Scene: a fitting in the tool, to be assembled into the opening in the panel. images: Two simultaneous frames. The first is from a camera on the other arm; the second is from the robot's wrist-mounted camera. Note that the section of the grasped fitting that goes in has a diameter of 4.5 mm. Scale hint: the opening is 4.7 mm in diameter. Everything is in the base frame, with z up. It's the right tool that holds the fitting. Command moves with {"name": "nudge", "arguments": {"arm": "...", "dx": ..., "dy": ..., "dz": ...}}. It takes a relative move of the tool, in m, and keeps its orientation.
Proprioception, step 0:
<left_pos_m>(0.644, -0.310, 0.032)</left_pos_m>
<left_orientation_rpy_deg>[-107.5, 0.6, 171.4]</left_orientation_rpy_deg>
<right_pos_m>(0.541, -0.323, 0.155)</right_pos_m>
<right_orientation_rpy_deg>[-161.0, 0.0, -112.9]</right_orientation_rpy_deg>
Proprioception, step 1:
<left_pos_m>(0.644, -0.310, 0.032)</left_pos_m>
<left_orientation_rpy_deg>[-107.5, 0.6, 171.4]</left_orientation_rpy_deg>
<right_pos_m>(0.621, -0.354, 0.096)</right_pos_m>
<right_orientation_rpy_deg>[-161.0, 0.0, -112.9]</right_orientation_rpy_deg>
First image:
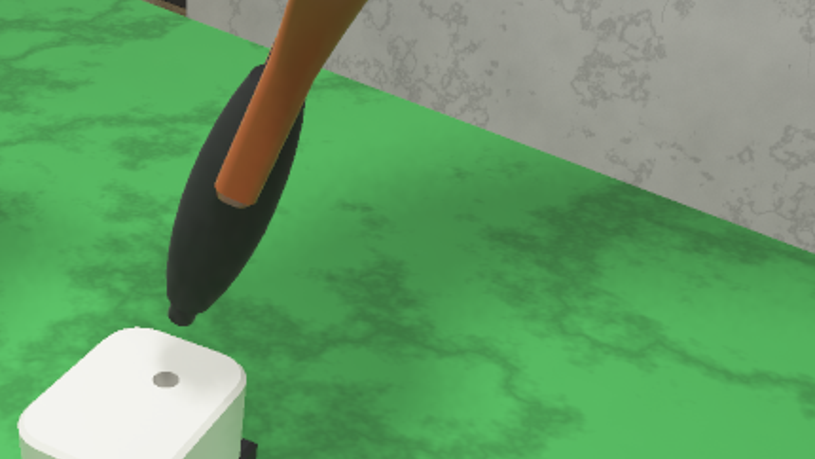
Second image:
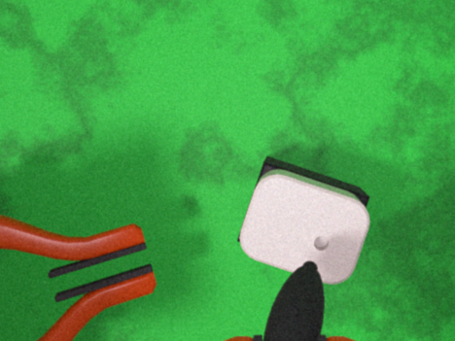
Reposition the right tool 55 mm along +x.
{"name": "nudge", "arguments": {"arm": "right", "dx": 0.055, "dy": 0.000, "dz": 0.000}}
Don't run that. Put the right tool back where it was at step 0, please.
{"name": "nudge", "arguments": {"arm": "right", "dx": -0.080, "dy": 0.031, "dz": 0.059}}
